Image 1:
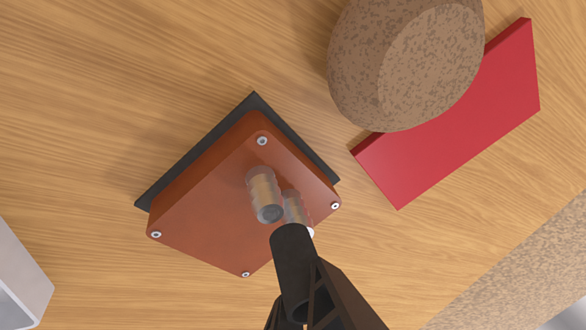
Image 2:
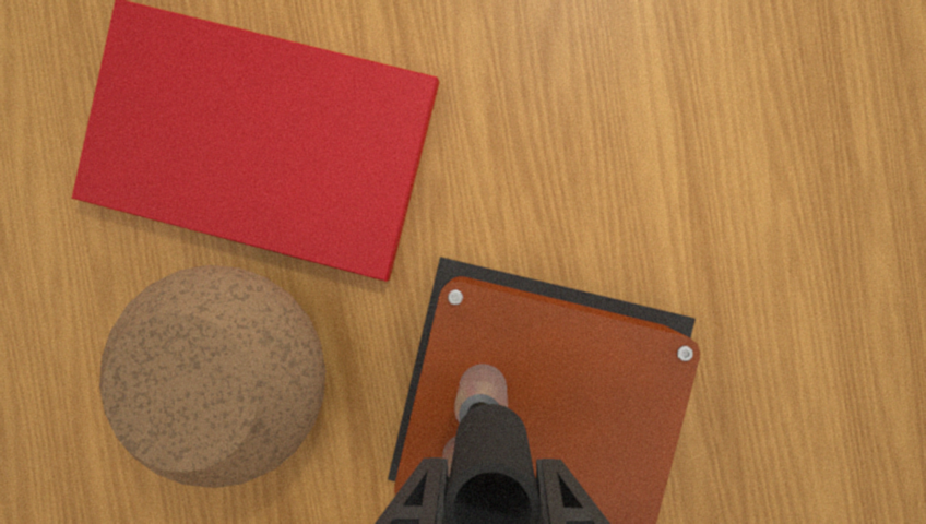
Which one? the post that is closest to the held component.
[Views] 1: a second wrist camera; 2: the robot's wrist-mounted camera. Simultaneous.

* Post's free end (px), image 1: [302, 235]
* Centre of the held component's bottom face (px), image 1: [289, 237]
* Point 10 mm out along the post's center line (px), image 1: [308, 251]
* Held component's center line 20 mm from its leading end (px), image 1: [299, 270]
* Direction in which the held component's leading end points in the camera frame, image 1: [-0.25, -0.56, 0.79]
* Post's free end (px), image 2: [480, 415]
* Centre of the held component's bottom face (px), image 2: [491, 438]
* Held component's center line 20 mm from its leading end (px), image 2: [491, 470]
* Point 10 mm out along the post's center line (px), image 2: [479, 428]
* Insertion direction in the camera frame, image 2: [0.05, -0.03, 1.00]
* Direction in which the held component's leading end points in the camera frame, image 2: [0.04, -0.05, 1.00]
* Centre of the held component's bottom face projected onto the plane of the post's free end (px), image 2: [491, 438]
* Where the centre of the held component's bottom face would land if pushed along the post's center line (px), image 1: [288, 236]
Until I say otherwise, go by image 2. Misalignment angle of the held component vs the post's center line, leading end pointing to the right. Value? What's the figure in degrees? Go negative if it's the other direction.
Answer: -1
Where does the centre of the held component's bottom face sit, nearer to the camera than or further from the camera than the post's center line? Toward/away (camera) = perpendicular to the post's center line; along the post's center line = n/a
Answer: Further
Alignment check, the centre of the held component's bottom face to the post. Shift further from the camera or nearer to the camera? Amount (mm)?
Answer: 6 mm nearer
